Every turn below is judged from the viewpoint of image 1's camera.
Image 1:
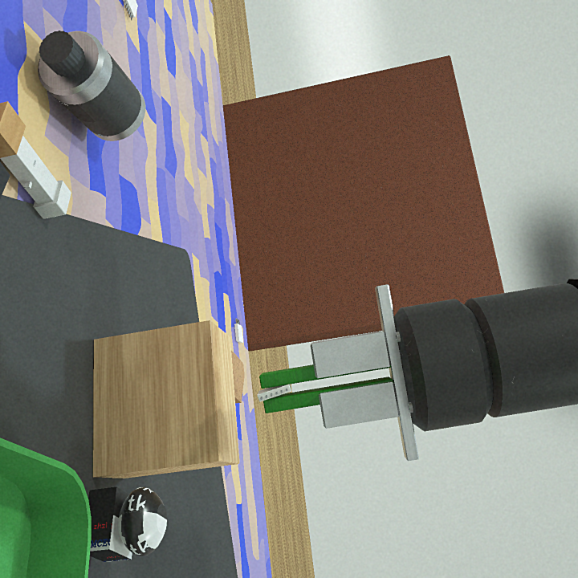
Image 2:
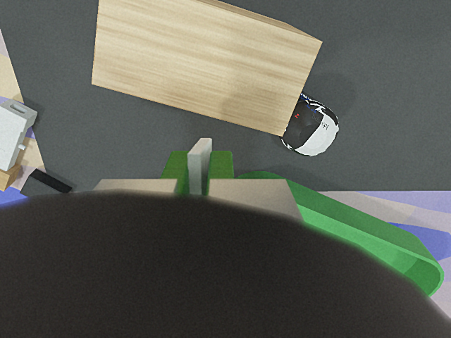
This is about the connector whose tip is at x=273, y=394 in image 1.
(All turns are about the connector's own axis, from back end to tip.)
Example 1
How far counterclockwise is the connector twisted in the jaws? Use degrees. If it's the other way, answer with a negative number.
9

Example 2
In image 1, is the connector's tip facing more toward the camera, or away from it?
Toward

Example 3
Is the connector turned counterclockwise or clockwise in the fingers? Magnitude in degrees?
Counterclockwise, 9°

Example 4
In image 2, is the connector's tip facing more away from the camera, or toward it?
Away
